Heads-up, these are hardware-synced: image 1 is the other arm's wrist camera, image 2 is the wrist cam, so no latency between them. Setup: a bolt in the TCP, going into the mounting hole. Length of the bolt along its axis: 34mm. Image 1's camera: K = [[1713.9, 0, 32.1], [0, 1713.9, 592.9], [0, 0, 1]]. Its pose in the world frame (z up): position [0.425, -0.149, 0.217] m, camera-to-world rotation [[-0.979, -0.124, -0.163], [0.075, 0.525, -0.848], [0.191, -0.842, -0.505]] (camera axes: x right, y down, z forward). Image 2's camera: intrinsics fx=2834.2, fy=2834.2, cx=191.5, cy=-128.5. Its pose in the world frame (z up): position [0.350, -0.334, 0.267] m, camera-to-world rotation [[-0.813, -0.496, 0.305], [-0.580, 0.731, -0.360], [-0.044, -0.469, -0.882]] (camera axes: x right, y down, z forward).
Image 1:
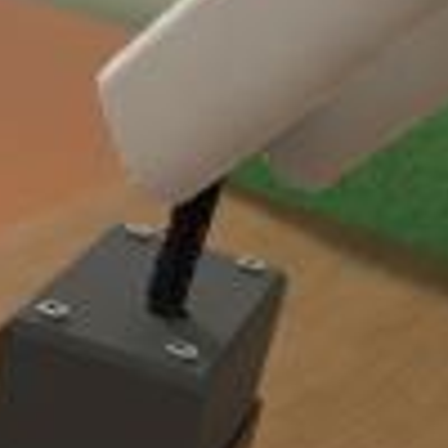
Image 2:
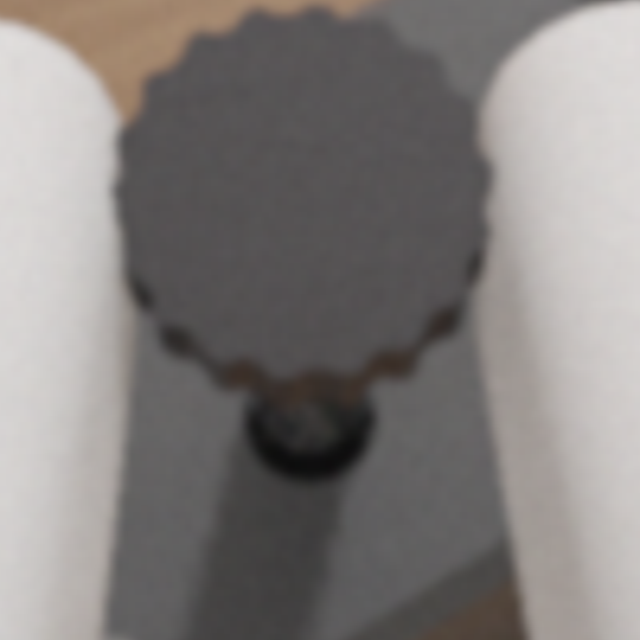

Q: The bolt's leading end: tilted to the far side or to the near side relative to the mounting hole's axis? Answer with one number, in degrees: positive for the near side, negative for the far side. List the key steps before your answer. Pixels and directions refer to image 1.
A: If it were straight, the bolt would be seen about 70° from end-on
It's seen about 67° from end-on
Its top leans 70 - 67 = 3° to the near side, so its leading end points to the far side
Final answer: -3
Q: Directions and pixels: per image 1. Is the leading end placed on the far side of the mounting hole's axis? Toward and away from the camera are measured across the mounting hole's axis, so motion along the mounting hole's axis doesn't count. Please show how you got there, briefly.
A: Image 1: leading end at (163, 299), mounting hole at (168, 310)
Image 2: leading end at (307, 386), mounting hole at (309, 418)
Let g be the gap along the axis, d the offset away from image 1's camera, and s the offset to the right in image 1
s ≈ -1.0 mm
In image 1 it looks 1.3 mm out along the axis: 0.94 g + 0.34 d = 1.3
In image 2 it looks 0.0 mm across the axis (right is positive): 0.75 d + 0.66 s = 0.0
Solving: g = 1.1 mm, d = 0.9 mm
Final answer: Yes
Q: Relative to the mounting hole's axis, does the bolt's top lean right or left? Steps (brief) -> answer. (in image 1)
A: Leading end at (163, 299)
10 mm back along its center line: (185, 233)
If it were straight, that would be at (181, 230)
The difference has a component of 5.1 px right
At about 7.47 px/mm, that's 5.1 / 7.47 = 0.7 mm
Its top leans asin(0.7 / 10) = 4° that way, so its leading end points left
Final answer: Right
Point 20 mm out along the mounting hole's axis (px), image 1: (203, 169)
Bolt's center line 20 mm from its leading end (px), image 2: (304, 280)
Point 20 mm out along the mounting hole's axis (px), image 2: (305, 275)
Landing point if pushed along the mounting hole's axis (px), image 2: (308, 394)
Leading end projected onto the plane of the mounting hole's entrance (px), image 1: (162, 307)
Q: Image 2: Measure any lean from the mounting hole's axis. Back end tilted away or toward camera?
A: toward
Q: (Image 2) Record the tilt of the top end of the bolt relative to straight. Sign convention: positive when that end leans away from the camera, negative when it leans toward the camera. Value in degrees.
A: -5°
